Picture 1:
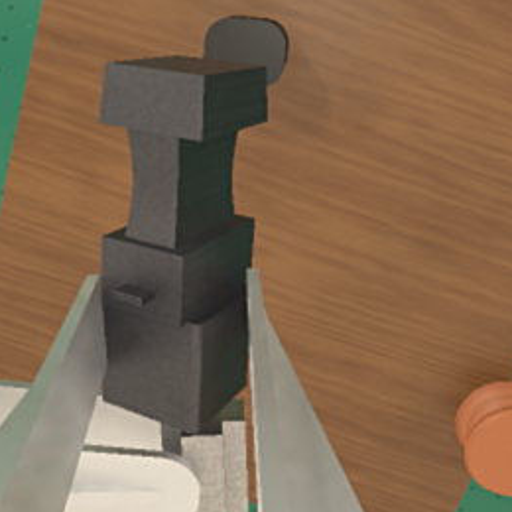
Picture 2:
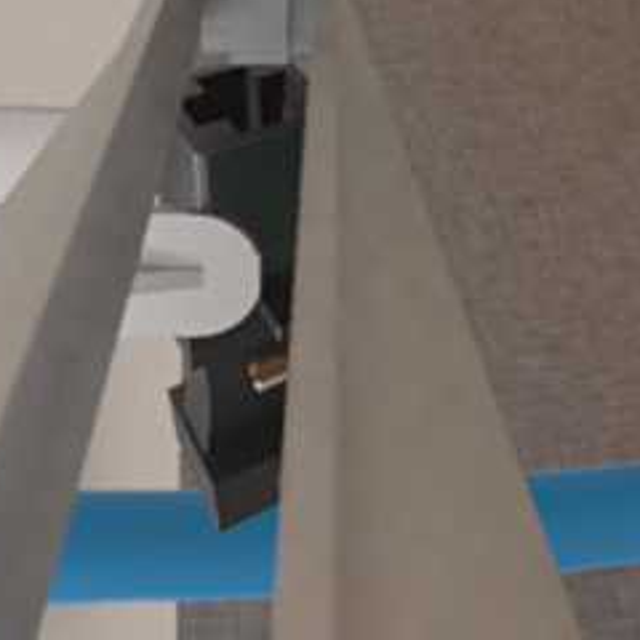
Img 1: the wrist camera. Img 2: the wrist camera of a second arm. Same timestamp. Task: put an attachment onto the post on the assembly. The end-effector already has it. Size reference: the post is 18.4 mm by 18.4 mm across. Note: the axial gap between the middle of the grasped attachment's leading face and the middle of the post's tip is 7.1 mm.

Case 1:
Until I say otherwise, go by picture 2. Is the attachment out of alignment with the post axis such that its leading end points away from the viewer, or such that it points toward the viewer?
toward
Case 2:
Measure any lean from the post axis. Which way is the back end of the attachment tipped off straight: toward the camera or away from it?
The back end is tipped away from the camera.
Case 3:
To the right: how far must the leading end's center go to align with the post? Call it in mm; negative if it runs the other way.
+3.5
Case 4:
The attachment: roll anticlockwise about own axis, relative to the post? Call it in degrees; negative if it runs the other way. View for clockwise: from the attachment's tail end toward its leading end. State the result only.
-29
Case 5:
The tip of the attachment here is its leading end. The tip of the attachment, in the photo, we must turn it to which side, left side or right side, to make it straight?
right
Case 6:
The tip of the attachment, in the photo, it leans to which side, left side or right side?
left
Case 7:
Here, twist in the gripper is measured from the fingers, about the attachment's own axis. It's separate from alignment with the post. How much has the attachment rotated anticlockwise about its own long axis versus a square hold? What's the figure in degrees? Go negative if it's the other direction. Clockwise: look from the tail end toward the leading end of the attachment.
-29
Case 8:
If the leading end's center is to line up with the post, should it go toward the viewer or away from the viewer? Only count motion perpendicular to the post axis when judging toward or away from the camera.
away
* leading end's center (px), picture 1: (176, 392)
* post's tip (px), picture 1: (203, 411)
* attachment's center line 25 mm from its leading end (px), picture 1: (180, 285)
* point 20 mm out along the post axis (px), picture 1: (198, 331)
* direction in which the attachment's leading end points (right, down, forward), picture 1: [-0.07, 0.95, 0.31]
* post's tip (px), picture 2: (264, 41)
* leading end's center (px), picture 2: (242, 97)
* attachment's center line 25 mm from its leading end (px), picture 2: (250, 234)
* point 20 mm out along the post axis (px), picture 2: (266, 157)
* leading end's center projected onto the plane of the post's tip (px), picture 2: (242, 54)
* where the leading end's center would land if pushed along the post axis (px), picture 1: (178, 420)
